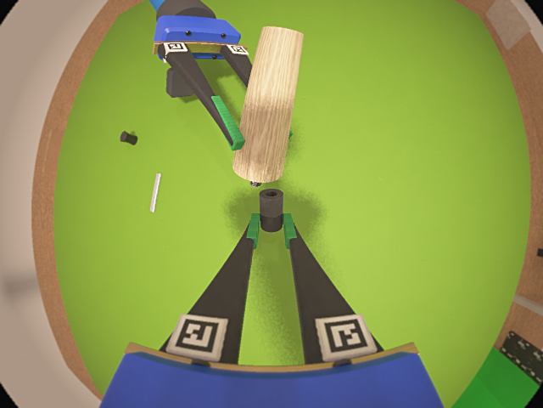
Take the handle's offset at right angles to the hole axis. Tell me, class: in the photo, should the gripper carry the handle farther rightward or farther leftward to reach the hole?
It should carry it farther rightward.
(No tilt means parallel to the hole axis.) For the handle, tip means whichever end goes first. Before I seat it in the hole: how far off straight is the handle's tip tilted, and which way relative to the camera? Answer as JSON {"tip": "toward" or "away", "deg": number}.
{"tip": "away", "deg": 14}
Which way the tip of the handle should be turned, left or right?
It should be turned to the right.
